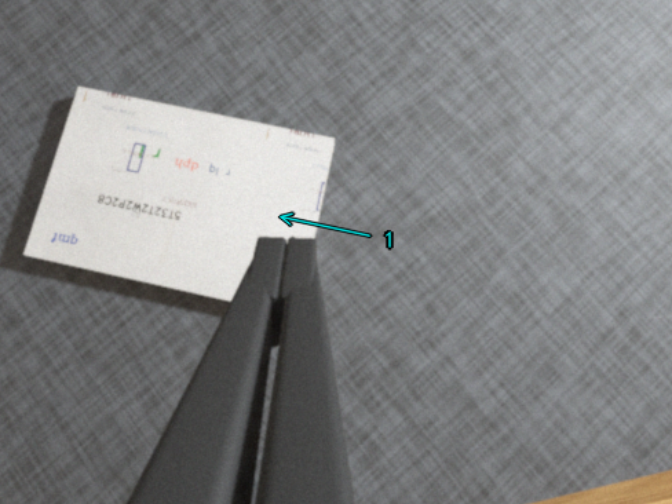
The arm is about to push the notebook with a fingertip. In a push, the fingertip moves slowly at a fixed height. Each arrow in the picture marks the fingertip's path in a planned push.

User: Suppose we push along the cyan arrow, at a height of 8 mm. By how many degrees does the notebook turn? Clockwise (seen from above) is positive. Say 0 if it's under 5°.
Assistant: 0
